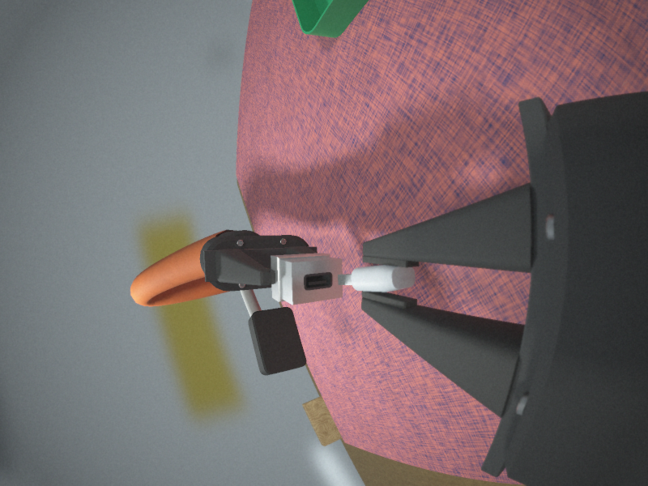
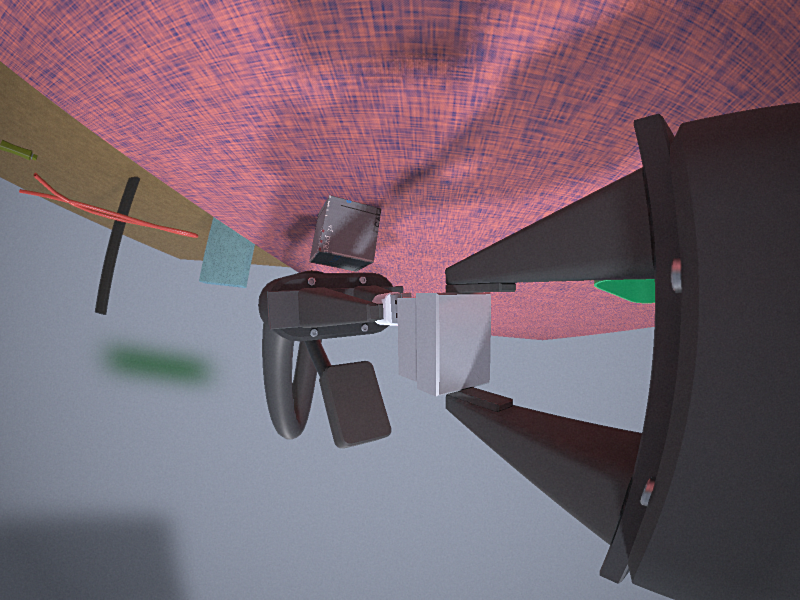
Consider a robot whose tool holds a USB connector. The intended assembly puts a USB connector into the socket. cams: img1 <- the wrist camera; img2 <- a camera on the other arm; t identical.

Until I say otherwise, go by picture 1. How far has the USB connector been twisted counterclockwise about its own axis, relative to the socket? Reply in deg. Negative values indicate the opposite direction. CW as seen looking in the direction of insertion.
-2

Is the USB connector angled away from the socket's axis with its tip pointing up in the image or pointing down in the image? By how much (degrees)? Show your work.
Tip at (349, 278)
30 mm back along its center line: (395, 277)
If it were straight, that would be at (398, 289)
The difference has a component of 10.7 px up in the image
At about 2.86 px/mm, that's 10.7 / 2.86 = 3.7 mm
Its back end leans asin(3.7 / 30) = 7° that way, so its tip points down in the image
Final answer: down, 7 deg

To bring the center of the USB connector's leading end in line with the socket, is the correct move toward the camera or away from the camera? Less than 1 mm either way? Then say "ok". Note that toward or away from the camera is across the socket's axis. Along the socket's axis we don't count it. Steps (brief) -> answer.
Picture 1: tip at (349, 278), socket at (318, 281)
Picture 2: tip at (407, 308), socket at (421, 334)
Let g be the gap along the axis, d the offset away from picture 1's camera, and s the offset downward in picture 1
s ≈ -4.6 mm
In picture 1 it looks 12.7 mm out along the axis: 0.51 g + 0.86 d + 0.03 s = 12.7
In picture 2 it looks -9.2 mm across the axis (down is positive): -0.86 d + 0.51 s = -9.2
Solving: g = 11.7 mm, d = 8.0 mm
Final answer: toward

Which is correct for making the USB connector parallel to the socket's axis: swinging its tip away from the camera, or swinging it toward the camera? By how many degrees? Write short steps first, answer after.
Tip at (349, 278)
30 mm back along its center line: (395, 277)
If it were straight, that would be at (398, 289)
The difference has a component of 5.7 px toward the camera
At about 1.93 px/mm, that's 5.7 / 1.93 = 3.0 mm
Its back end leans asin(3.0 / 30) = 6° that way, so its tip points away from the camera
Final answer: toward, 6 deg

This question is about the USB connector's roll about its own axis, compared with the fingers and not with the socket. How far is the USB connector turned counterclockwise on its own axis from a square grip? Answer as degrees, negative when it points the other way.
0
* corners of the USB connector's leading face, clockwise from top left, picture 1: (337, 274), (360, 272), (360, 282), (337, 285)
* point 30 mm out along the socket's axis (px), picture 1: (358, 292)
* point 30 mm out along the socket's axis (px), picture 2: (381, 327)
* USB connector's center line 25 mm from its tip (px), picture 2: (385, 309)
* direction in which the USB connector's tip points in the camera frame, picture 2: [0.38, -0.04, -0.92]
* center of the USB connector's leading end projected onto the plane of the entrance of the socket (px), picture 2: (424, 309)
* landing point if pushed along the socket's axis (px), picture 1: (335, 275)
